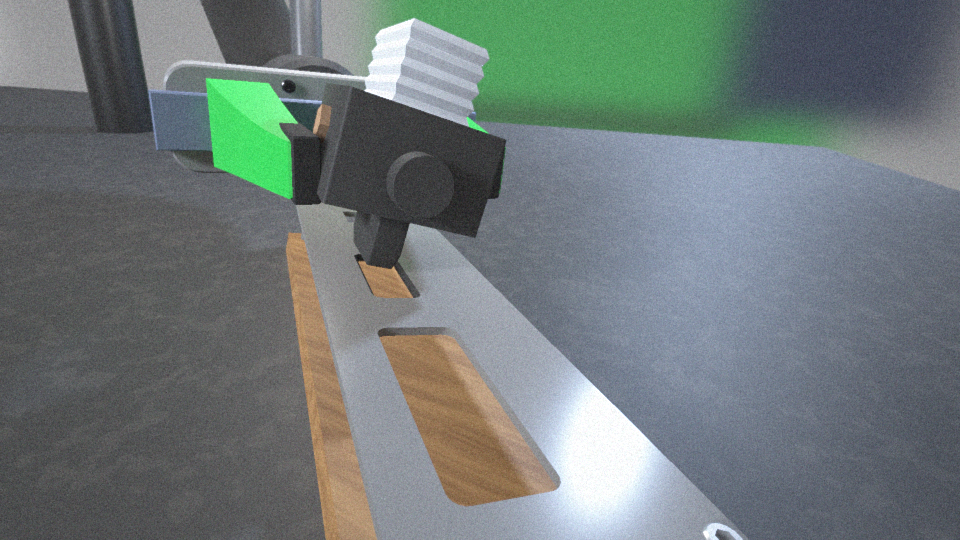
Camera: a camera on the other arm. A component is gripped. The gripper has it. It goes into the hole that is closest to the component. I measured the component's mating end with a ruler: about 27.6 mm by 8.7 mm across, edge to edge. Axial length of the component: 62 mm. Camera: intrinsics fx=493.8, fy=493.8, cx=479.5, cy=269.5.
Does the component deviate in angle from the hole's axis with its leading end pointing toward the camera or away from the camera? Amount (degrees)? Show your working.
If it were straight, the component would be seen about 71° from end-on
It's seen about 75° from end-on
Its tail end leans 75 - 71 = 4° away from the camera, so its leading end points toward the camera
Answer: Toward, 4 deg

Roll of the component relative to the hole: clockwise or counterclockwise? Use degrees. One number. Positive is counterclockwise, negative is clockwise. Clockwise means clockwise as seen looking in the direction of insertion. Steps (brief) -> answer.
Across its leading end, its midline runs from (359, 252) to (383, 256)
Matched to the hole, that would run from (359, 252) to (383, 256)
So it's rolled about 0°
Answer: 0

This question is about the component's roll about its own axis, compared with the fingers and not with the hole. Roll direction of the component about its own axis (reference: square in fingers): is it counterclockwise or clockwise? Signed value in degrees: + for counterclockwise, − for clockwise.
-7

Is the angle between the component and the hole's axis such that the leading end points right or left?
Left

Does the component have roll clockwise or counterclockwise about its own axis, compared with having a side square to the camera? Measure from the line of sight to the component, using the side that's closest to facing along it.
Counterclockwise

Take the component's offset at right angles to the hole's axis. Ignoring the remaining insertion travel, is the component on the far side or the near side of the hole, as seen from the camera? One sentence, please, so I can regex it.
It is on the far side.

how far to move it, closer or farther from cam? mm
closer, 12.0 mm
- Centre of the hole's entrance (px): (385, 274)
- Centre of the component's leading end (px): (371, 254)
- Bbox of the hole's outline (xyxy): [356, 254, 418, 296]
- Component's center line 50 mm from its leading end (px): (417, 85)
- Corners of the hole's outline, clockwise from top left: (356, 254), (391, 256), (418, 296), (376, 296)
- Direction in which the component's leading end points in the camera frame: [-0.30, 0.93, 0.23]
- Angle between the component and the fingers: 88 deg
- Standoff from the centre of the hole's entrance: 1.1 mm
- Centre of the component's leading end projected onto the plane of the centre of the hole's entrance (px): (371, 257)
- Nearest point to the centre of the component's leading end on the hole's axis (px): (385, 270)
